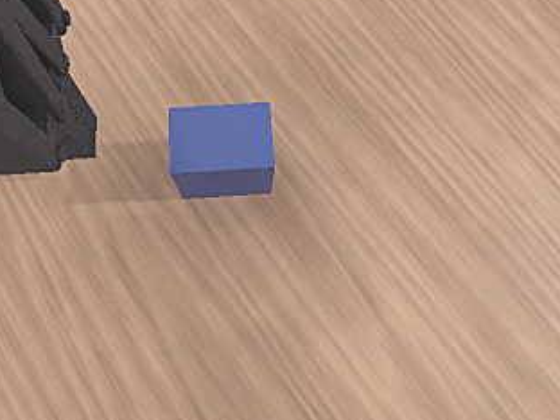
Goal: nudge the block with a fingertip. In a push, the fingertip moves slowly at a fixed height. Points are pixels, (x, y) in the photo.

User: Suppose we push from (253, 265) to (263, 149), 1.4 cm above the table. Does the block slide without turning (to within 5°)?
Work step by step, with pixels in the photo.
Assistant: In the photo, it goes mostly up.
The center of mass is at (223, 153).
The push's line passes right of the center of mass.
Pushing up, right of the center of mass, turns it counterclockwise.
Answer: No.
